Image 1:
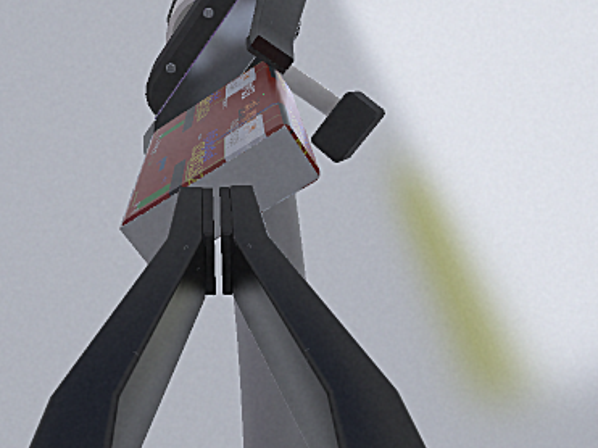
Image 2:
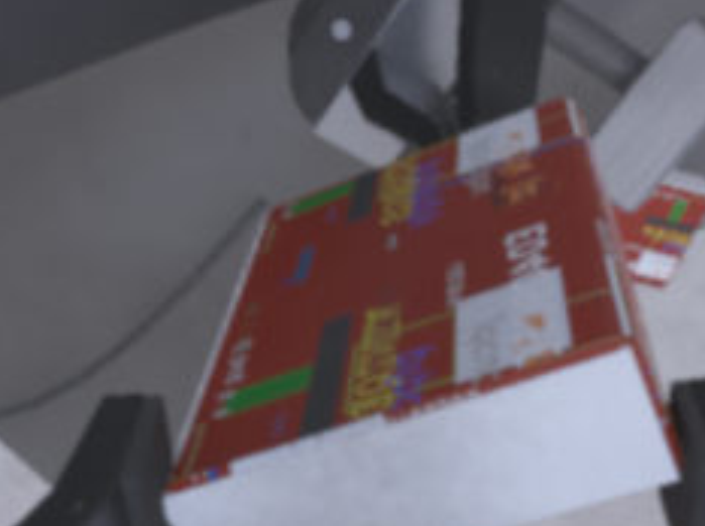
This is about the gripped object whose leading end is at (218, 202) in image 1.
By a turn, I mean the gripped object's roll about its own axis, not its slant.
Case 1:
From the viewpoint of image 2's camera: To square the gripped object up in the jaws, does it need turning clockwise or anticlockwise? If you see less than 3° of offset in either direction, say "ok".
Clockwise
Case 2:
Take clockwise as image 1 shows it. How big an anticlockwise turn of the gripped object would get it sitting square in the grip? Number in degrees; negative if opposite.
21
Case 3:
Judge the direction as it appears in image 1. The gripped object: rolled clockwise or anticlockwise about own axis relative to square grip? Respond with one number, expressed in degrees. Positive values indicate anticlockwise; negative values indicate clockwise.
-21
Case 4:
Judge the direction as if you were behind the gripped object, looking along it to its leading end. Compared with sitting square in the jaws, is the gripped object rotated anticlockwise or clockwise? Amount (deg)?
Anticlockwise, 21°
